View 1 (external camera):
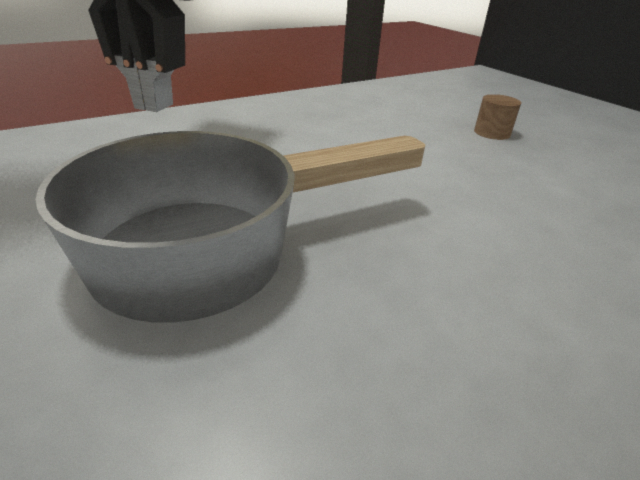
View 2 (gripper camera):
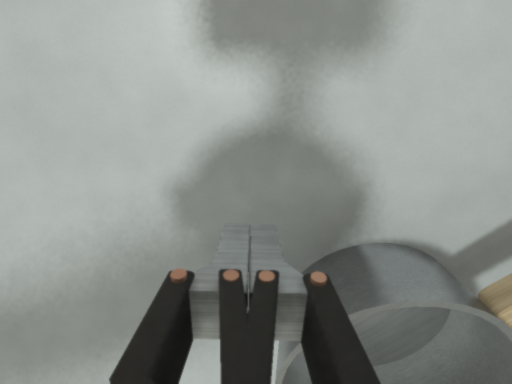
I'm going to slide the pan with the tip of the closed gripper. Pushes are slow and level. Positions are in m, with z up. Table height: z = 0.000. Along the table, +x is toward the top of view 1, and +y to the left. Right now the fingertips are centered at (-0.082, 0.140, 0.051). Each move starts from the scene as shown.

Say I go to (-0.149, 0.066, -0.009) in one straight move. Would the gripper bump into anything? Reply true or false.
true

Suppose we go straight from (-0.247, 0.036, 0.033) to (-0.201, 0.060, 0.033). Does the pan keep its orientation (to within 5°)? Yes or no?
No

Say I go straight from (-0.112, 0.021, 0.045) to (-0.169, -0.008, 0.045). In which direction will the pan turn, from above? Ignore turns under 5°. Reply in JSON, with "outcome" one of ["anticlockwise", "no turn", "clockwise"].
{"outcome": "clockwise"}

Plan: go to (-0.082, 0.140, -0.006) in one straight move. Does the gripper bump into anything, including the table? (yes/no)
yes

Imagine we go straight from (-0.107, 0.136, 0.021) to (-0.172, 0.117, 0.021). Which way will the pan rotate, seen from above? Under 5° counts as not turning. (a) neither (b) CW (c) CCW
c
